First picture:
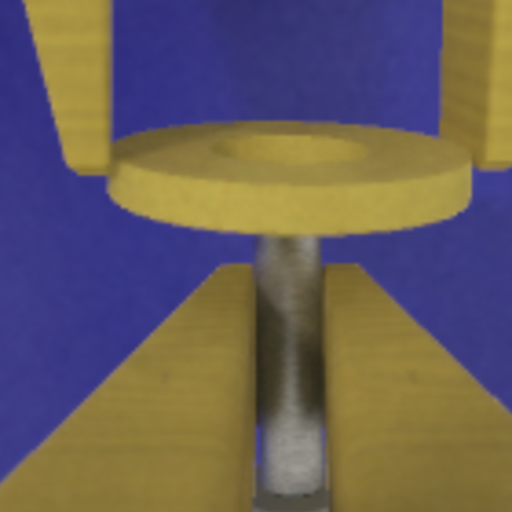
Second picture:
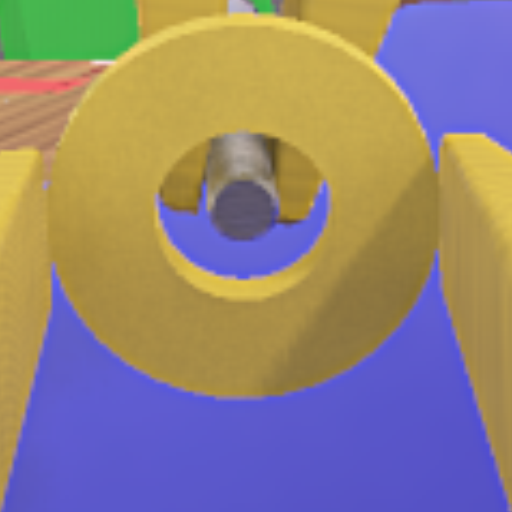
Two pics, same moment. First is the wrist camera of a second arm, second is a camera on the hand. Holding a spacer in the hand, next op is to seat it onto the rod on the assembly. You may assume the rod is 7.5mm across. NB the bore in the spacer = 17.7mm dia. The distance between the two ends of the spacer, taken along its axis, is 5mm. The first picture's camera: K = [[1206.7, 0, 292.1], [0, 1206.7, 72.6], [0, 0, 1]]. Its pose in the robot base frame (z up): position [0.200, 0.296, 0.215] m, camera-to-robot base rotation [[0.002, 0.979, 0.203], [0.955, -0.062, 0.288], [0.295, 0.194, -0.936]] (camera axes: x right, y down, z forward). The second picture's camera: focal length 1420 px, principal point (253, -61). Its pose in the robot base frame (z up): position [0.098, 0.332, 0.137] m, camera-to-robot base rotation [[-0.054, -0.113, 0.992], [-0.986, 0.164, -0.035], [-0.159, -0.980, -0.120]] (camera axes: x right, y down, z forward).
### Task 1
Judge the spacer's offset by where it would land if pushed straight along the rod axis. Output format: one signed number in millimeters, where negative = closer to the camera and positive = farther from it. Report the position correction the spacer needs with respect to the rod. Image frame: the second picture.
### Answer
1.6

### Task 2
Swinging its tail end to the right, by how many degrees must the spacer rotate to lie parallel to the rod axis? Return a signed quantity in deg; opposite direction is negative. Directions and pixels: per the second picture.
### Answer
+2.8

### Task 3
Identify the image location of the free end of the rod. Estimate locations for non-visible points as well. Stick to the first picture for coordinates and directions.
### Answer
(286, 199)

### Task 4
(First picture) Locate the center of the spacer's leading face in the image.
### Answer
(289, 192)

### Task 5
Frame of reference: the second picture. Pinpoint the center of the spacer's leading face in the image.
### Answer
(243, 198)

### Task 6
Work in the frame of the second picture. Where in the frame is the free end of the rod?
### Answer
(244, 209)

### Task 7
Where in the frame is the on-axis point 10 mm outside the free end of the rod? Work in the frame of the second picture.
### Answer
(249, 246)

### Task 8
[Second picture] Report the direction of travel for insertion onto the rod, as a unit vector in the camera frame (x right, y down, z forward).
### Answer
[-0.06, -0.17, 0.98]

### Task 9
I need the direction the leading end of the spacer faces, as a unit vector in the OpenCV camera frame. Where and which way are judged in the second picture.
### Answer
[-0.02, -0.20, 0.98]

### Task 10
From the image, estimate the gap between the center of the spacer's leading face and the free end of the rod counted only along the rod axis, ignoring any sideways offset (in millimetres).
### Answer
1.2

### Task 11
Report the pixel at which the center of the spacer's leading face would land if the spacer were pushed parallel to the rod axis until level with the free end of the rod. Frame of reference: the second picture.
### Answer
(243, 194)

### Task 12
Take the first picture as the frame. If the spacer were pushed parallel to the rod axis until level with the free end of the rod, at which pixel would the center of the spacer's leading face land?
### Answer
(289, 203)

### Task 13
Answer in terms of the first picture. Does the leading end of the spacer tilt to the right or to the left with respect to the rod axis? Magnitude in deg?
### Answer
2.3° left

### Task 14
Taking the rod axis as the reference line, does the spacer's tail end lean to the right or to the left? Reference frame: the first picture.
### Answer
right
